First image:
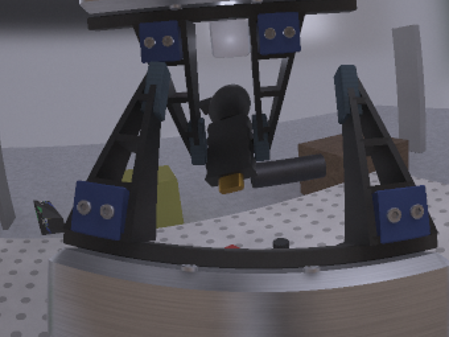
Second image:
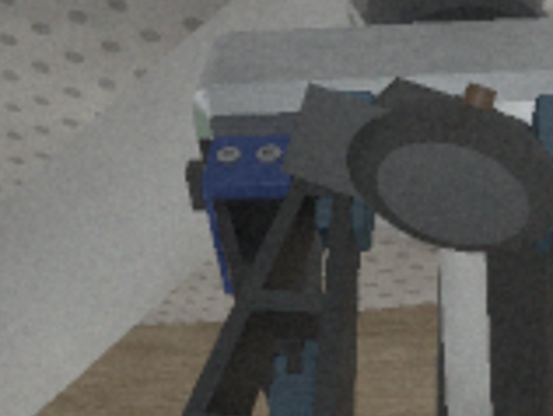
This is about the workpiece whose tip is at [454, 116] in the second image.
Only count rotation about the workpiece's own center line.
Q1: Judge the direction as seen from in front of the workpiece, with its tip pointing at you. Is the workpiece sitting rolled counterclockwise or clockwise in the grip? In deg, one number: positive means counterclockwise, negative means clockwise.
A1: 18
